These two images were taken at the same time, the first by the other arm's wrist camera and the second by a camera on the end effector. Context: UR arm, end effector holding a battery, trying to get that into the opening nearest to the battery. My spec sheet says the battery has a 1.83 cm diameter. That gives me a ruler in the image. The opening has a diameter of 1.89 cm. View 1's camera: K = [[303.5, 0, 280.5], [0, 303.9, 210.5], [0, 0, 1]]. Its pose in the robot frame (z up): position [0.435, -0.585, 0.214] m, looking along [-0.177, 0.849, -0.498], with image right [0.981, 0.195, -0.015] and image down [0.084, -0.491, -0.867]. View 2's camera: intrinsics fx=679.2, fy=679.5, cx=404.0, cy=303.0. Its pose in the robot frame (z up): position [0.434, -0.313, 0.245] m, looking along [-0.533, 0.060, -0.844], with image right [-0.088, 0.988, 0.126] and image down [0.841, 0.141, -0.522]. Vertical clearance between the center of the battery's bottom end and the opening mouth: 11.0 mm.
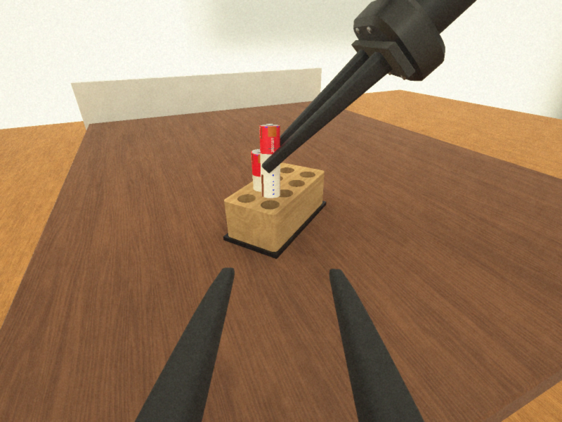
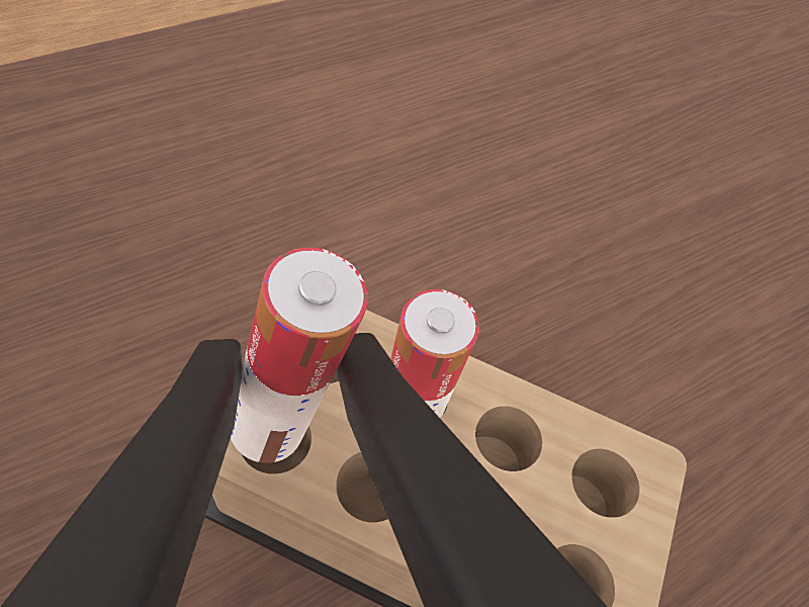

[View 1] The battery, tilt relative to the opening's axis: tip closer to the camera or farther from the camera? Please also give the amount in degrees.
closer, 9.9 degrees

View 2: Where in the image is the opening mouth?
(275, 438)

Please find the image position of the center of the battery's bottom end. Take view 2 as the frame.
(266, 427)

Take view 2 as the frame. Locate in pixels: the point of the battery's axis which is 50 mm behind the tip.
(301, 331)

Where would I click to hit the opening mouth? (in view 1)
(270, 204)

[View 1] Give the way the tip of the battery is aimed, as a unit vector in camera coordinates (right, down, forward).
[0.00, 0.94, 0.34]

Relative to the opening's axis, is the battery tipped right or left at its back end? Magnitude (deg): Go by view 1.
right, 1.1 degrees

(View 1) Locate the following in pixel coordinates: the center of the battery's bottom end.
(270, 195)

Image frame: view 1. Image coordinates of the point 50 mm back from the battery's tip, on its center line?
(270, 142)

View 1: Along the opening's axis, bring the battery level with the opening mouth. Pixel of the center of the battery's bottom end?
(271, 205)

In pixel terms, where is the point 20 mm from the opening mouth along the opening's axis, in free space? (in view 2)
(272, 409)

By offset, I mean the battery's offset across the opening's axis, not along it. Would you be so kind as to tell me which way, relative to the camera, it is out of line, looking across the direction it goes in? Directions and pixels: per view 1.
Toward the camera

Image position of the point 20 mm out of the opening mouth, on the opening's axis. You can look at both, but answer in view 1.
(269, 186)

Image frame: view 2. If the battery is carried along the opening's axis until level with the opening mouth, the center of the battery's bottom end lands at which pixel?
(268, 443)

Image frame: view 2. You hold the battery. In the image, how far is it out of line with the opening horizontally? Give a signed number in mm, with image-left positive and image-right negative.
+1.9 mm

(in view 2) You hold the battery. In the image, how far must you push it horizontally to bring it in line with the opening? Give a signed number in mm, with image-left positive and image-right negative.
-1.9 mm
